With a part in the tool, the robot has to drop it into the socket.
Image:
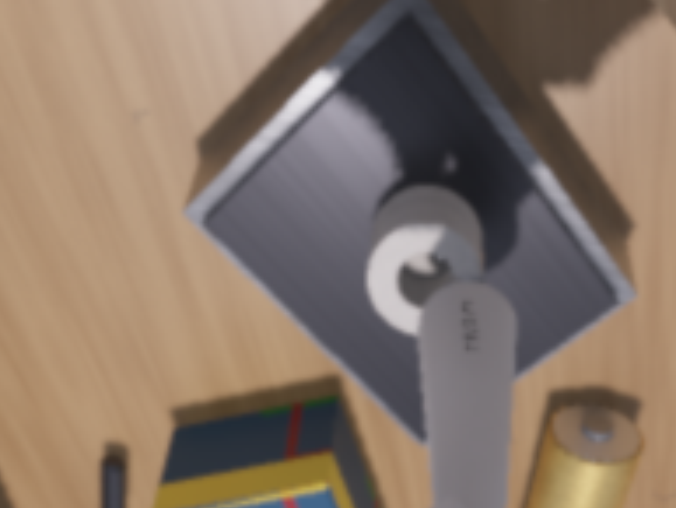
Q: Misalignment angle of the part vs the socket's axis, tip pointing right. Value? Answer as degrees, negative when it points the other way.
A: 0

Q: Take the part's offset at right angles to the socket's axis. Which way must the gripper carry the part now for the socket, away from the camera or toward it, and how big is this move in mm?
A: Toward the camera, 1.1 mm.

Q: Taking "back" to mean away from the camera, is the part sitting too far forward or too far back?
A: too far back

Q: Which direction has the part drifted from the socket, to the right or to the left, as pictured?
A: It has drifted to the right.

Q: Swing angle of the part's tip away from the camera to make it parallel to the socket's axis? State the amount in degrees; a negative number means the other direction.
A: 0
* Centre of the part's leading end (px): (466, 298)
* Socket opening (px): (425, 282)
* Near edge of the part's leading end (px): (467, 273)
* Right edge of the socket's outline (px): (454, 282)
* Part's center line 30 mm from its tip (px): (469, 475)
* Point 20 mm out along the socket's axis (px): (422, 391)
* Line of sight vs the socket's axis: 29 deg
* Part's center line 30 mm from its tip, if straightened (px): (469, 475)
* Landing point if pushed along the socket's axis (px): (466, 292)
